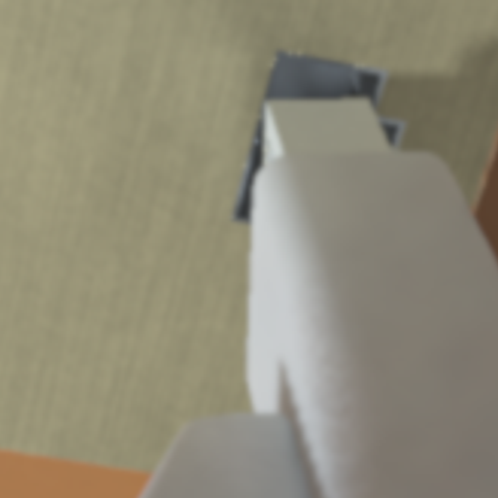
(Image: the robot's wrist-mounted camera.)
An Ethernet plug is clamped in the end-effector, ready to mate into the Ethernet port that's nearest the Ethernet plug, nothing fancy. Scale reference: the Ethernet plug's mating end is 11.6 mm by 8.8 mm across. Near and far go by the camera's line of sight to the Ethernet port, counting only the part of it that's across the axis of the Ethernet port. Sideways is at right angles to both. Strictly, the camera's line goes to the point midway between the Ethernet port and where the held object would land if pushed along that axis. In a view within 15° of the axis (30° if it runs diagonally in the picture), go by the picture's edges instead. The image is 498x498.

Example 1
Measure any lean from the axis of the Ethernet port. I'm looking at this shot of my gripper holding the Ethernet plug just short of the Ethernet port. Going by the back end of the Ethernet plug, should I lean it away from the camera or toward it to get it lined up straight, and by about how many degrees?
Away from the camera, 2°
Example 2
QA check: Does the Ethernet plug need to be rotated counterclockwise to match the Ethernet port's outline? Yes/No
No
